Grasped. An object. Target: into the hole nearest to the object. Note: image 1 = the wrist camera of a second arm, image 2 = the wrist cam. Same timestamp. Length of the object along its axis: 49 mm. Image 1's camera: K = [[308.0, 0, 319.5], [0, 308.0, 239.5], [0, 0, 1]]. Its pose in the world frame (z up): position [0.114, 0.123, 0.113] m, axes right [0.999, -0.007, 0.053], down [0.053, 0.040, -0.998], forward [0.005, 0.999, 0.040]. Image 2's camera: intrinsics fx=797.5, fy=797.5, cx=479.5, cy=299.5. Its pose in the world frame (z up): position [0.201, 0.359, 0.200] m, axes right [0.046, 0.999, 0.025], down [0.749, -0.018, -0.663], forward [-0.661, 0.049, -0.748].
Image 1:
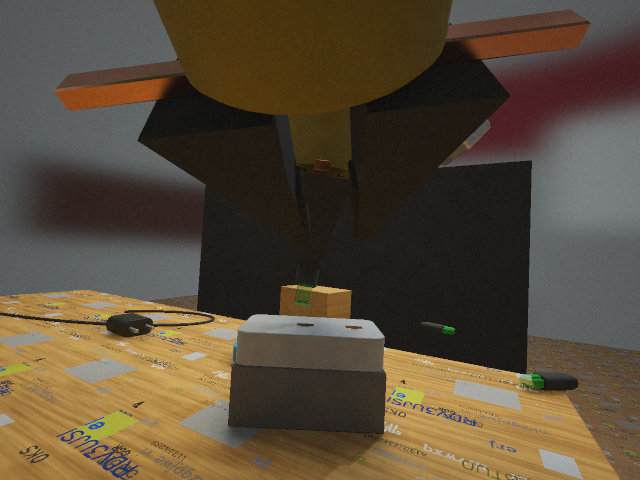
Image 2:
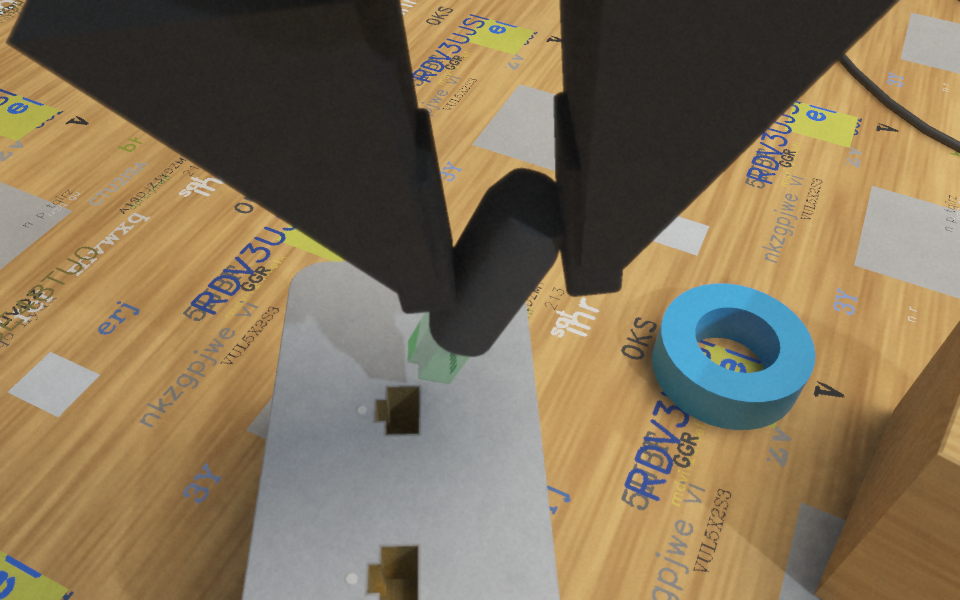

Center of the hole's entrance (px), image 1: (305, 324)
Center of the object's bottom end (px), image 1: (301, 304)
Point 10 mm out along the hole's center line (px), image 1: (305, 310)
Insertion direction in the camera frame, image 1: [-0.05, 1.00, -0.04]
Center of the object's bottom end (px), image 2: (433, 356)
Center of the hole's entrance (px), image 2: (402, 410)
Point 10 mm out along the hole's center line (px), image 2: (400, 382)
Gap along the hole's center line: 13.5 mm
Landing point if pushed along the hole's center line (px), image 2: (435, 395)
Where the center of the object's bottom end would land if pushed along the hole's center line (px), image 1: (300, 322)
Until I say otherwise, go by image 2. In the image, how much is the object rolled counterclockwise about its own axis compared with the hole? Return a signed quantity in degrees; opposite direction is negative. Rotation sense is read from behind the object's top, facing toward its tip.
0
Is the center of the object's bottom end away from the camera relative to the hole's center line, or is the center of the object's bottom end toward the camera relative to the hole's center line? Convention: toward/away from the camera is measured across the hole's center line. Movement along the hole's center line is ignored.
Away
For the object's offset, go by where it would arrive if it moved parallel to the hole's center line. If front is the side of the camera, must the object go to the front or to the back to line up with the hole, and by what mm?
To the front, 3.2 mm.
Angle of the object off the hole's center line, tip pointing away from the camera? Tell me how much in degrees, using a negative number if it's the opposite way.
+8
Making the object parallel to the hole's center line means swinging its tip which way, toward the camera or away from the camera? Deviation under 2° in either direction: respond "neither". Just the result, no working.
Toward
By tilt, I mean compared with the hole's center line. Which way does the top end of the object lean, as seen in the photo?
Right
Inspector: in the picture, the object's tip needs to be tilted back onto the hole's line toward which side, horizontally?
Right
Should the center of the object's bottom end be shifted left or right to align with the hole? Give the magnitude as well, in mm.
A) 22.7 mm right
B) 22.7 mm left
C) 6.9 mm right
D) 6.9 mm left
D
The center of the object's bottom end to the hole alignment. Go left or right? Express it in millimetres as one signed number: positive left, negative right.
+6.9
